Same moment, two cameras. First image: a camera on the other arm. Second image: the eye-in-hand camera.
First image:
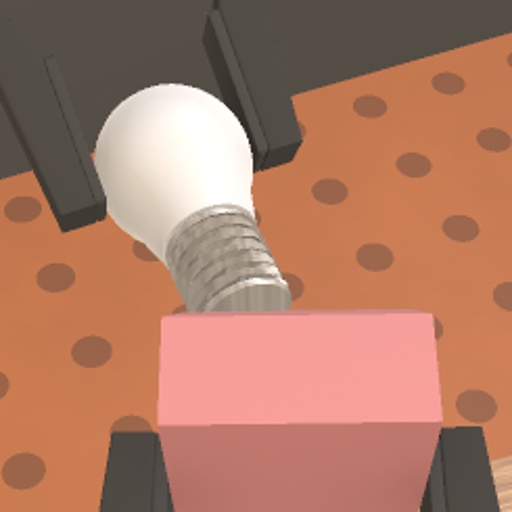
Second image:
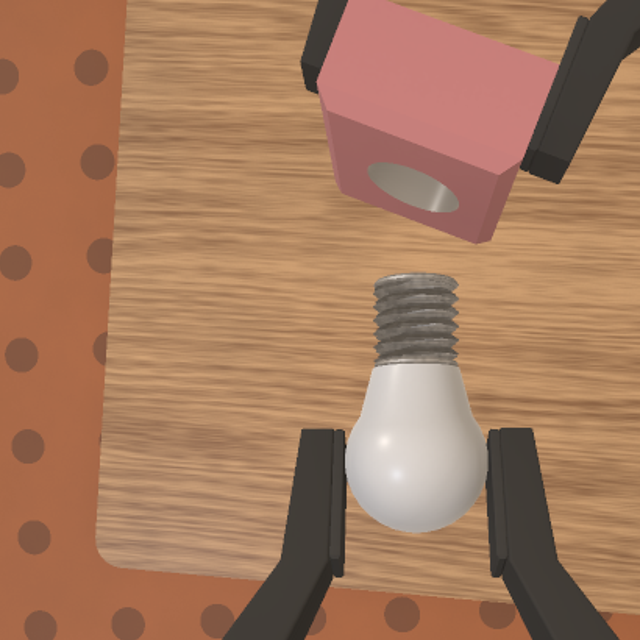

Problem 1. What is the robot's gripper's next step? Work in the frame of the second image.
Swing the held bulb's rear end 21.5° to the left, pivoting on its leading end. Move the held bulb 6 mm to the left and 2 mm nearer to the camera. Then push it straight in.
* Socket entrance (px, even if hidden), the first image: (290, 389)
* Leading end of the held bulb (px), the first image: (246, 317)
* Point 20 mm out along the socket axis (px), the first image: (288, 262)
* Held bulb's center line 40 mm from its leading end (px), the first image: (148, 117)
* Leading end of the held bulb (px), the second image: (415, 282)
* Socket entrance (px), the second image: (412, 188)
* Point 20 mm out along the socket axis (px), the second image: (366, 305)
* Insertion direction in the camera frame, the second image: [0.36, -0.93, 0.01]
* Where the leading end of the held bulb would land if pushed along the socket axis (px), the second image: (445, 206)
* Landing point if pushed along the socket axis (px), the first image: (246, 400)
